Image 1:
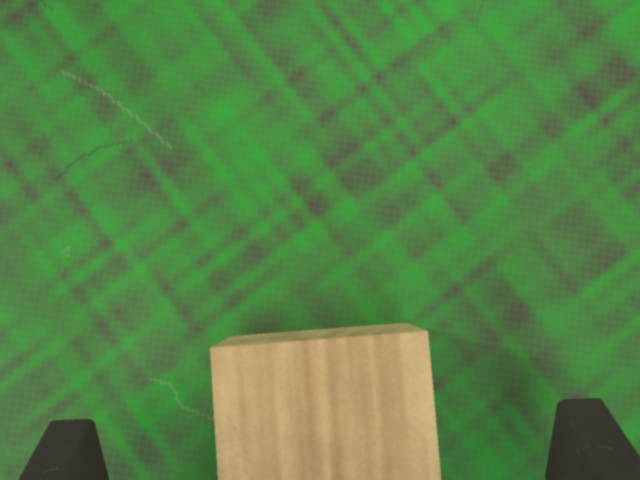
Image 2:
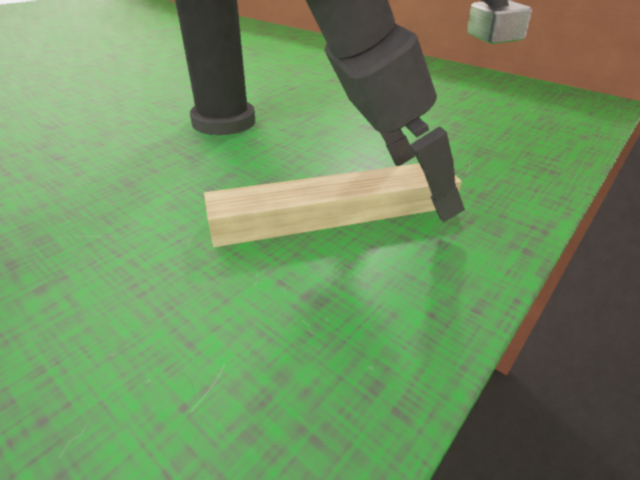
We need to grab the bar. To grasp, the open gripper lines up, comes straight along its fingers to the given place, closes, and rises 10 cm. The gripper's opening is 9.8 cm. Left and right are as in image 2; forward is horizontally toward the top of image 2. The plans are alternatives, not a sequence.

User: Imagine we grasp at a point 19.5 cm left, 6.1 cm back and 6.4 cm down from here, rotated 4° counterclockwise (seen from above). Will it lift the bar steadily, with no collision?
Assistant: No.

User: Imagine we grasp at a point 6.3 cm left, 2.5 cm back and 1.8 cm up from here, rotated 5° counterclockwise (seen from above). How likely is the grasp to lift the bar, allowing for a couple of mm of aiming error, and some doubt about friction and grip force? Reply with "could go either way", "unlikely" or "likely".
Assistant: could go either way

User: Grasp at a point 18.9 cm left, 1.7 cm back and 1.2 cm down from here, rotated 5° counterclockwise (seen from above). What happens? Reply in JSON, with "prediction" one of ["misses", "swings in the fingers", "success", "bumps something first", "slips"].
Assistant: {"prediction": "bumps something first"}

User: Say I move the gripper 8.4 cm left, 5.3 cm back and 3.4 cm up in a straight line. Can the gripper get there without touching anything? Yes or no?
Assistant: Yes

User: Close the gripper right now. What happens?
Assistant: It's held firmly, and lifts cleanly.

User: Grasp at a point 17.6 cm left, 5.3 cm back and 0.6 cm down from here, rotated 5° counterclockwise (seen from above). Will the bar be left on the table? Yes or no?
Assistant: No

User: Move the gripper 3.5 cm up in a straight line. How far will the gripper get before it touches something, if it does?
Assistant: All the way

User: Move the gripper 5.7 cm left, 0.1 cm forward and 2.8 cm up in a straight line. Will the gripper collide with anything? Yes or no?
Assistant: No

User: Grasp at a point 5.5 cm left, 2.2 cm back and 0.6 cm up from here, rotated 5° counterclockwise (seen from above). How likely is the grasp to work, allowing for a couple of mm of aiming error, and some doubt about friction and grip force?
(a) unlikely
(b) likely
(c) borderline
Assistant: b
